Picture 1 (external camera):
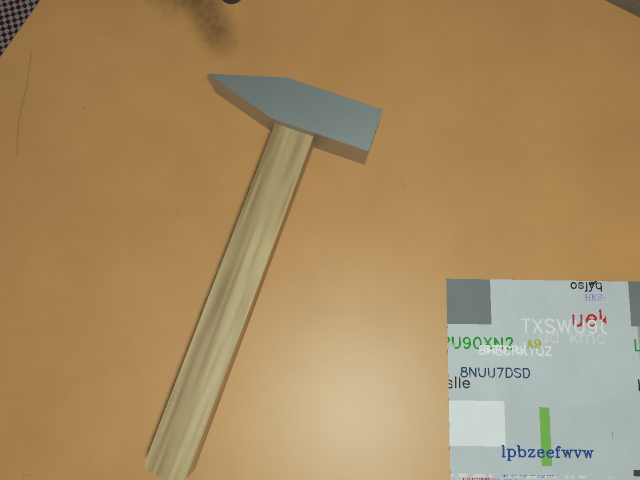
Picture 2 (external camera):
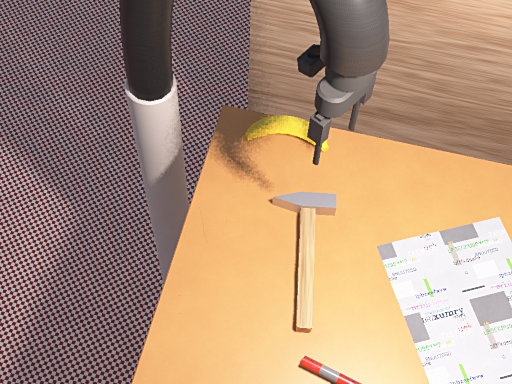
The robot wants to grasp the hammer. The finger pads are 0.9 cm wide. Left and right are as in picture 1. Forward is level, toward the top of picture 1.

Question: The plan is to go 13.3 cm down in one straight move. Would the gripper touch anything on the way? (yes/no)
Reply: no
